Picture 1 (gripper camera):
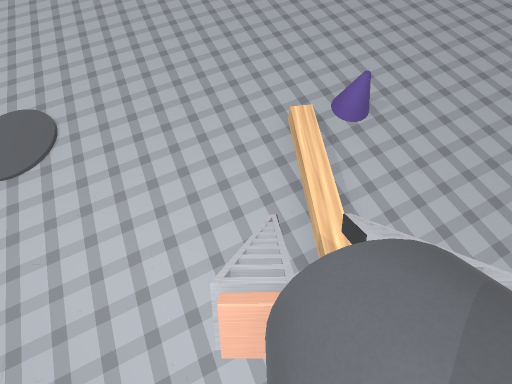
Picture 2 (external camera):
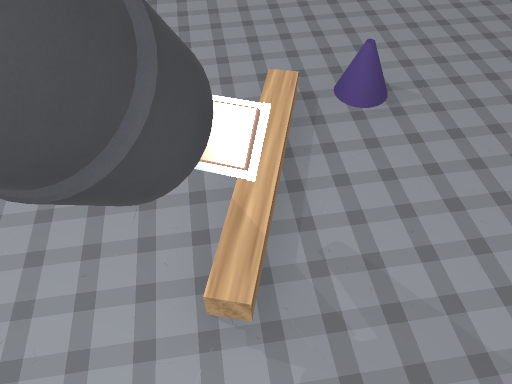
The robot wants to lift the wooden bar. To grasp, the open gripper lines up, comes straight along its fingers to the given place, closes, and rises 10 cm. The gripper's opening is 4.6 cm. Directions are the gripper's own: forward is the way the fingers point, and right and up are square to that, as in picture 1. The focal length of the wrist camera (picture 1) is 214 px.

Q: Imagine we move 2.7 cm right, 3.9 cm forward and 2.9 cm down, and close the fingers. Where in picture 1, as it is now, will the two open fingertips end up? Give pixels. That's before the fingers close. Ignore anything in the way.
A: (302, 234) and (353, 233)

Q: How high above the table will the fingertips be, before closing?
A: 1.1 cm

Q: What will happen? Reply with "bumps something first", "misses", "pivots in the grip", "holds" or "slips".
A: holds
